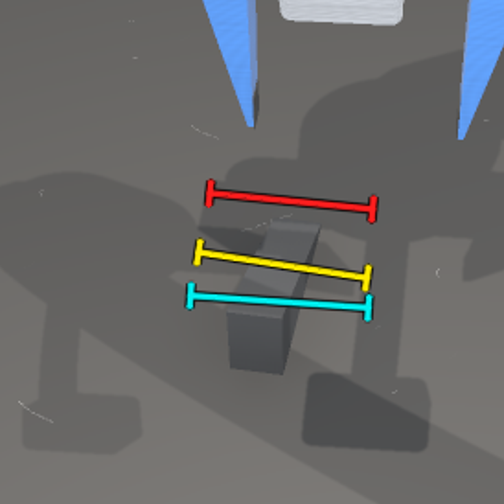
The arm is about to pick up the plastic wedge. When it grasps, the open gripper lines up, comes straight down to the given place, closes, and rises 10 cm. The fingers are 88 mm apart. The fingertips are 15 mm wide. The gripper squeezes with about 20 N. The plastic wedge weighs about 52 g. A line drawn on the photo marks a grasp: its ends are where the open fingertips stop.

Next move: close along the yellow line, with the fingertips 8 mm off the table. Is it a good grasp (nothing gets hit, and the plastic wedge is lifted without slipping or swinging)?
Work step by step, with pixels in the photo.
Open fingertips: [198, 252] and [366, 278]
Way in: clear.
The fingers overlap it by 11 mm from their tips.
Width at the pads: 26 mm
Once gripped, the pads press on it head-on.
Weight: about 52 g
Center of mass: [271, 296], 28 mm horizontally from the middle of where it's gripped
The pads can hold that.
Answer: Yes.
